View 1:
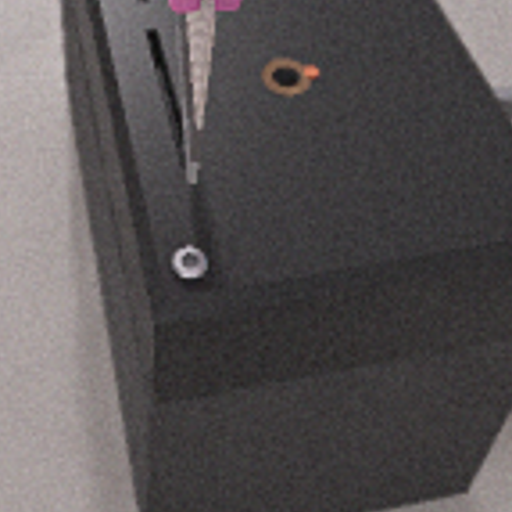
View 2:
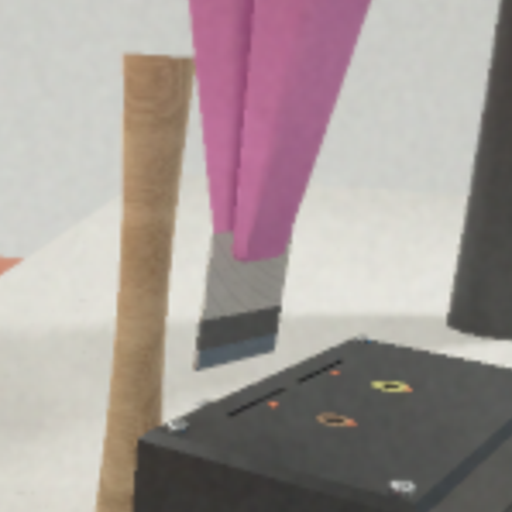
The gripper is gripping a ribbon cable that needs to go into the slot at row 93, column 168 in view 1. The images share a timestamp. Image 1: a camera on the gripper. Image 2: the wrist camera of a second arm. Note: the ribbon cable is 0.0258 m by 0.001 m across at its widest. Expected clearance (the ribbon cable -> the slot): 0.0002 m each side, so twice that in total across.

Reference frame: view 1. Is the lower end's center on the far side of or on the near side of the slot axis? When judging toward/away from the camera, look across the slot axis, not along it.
Near side
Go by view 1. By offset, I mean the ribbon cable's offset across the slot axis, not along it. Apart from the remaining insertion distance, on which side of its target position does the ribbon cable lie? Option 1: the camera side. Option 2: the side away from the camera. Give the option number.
1
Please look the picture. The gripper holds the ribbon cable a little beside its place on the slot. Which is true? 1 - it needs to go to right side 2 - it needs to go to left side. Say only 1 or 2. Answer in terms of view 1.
2
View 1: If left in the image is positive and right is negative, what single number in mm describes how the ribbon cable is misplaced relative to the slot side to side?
-2.3 mm
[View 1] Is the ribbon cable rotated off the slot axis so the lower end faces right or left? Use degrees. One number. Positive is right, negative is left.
-2
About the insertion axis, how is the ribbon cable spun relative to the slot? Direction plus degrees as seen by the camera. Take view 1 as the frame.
CW 9°
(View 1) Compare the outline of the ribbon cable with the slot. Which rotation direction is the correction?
Counterclockwise
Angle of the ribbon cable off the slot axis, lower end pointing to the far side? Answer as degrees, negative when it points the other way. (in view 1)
-1
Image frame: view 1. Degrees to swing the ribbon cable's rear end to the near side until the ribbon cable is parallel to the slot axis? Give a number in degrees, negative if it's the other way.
1
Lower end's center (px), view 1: (185,100)
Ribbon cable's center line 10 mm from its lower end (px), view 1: (191,43)
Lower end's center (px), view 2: (235,360)
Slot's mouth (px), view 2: (256,401)
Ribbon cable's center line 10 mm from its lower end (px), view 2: (242,312)
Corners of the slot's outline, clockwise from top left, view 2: (224,414), (280,387), (286,388), (230,416)
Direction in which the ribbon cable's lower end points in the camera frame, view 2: [-0.09, 0.92, 0.39]
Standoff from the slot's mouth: 11.2 mm
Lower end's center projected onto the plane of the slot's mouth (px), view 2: (229,412)
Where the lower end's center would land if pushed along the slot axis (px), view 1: (182,156)
